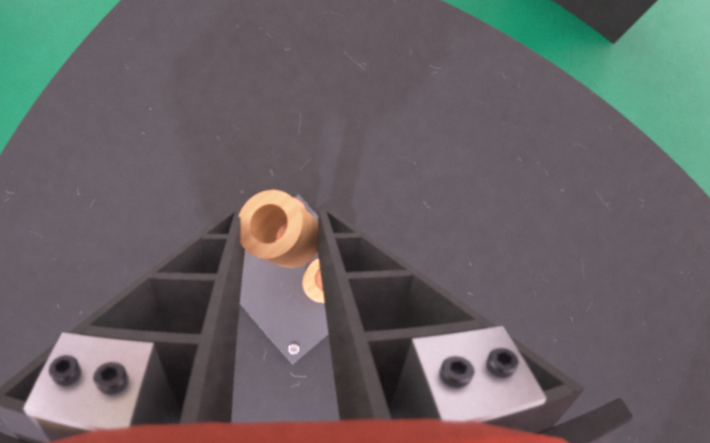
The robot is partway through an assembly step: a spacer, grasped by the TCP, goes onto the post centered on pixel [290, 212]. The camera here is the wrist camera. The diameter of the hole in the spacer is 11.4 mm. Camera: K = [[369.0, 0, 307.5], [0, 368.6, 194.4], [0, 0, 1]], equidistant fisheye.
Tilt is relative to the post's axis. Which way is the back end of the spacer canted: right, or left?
It's canted left.
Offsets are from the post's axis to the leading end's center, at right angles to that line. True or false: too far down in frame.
True
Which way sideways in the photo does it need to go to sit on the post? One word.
left
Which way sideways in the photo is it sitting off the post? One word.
right
